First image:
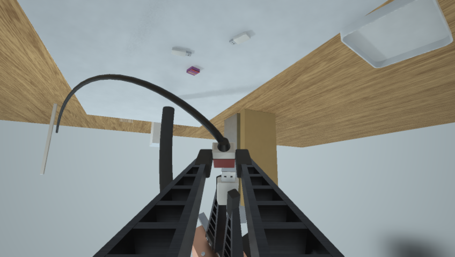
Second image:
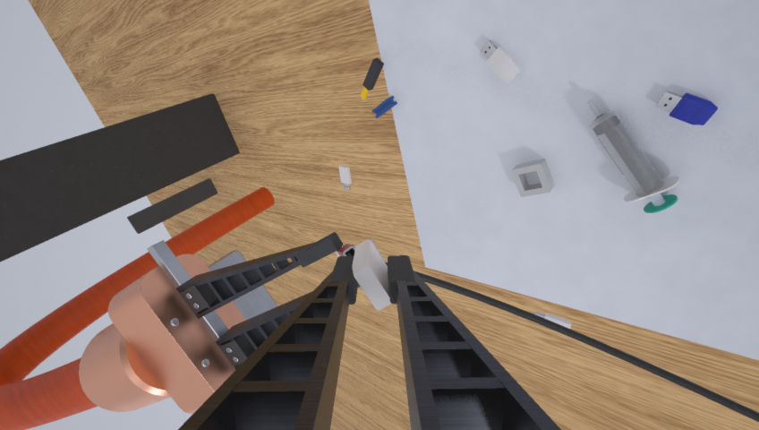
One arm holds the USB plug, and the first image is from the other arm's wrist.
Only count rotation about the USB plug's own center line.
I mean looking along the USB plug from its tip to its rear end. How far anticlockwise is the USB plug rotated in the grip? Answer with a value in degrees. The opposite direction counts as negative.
-31

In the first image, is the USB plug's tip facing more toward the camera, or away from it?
Toward

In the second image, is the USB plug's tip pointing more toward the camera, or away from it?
Away
